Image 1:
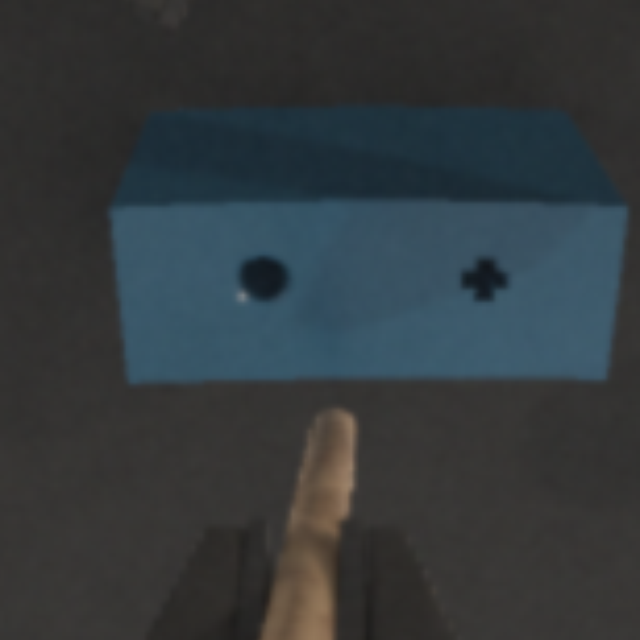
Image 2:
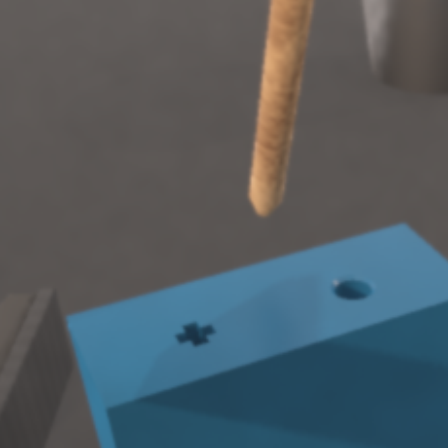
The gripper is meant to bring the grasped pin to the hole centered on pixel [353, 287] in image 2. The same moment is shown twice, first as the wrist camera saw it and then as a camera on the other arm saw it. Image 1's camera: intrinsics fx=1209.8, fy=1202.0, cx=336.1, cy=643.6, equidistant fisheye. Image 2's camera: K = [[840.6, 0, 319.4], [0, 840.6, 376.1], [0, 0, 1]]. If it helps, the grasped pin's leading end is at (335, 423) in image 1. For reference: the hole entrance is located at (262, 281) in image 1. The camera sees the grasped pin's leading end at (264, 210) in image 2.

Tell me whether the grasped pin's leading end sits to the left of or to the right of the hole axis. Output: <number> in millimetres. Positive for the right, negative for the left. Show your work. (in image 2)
Leading end at (264, 210), hole at (353, 287)
Gap along the axis ≈ 7.2 mm
Pushed straight in, it lands at (267, 255)
Its miss has a component of 84.1 px to the left
Scale that way ≈ 7.22 px/mm
Offset = 84.1 / 7.22 = 11.6 mm
Final answer: -11.6
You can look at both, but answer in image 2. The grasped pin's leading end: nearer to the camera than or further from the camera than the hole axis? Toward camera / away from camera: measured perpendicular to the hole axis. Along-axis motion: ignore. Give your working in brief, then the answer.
Image 2: leading end at (264, 210), hole at (353, 287)
Image 1: leading end at (335, 423), hole at (262, 281)
Let g be the gap along the axis, d the offset away from image 2's camera, and s the offset to the right in image 2
s ≈ -11.7 mm
In image 2 it looks 10.4 mm out along the axis: 0.83 g + 0.56 d + 0.03 s = 10.4
In image 1 it looks 13.9 mm out along the axis: 0.42 g + 0.86 d - 0.28 s = 13.9
Solving: g = 6.9 mm, d = 9.0 mm
Final answer: Further
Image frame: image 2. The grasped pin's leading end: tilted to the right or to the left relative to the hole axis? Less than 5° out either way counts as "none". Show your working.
Leading end at (264, 210)
20 mm back along its center line: (281, 83)
If it were straight, that would be at (253, 64)
The difference has a component of 28.4 px to the right
At about 8.34 px/mm, that's 28.4 / 8.34 = 3.4 mm
Its back end leans asin(3.4 / 20) = 10° that way, so its leading end points to the left
Final answer: Left
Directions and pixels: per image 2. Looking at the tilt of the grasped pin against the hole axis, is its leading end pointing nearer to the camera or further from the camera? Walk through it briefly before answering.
If it were straight, the grasped pin would be seen about 61° from end-on
It's seen about 48° from end-on
Its back end leans 61 - 48 = 13° nearer to the camera, so its leading end points further from the camera
Final answer: Further
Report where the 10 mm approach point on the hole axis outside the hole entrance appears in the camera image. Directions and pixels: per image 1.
(259, 325)
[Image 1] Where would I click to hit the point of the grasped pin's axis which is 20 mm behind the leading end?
(324, 484)
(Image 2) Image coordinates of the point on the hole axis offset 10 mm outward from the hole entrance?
(353, 221)
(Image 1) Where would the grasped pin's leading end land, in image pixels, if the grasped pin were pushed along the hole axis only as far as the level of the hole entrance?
(334, 388)
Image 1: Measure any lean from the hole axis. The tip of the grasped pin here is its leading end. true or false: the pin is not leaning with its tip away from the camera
false
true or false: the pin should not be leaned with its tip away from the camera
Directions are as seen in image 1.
true
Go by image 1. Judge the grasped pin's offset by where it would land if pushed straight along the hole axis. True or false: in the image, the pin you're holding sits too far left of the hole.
False
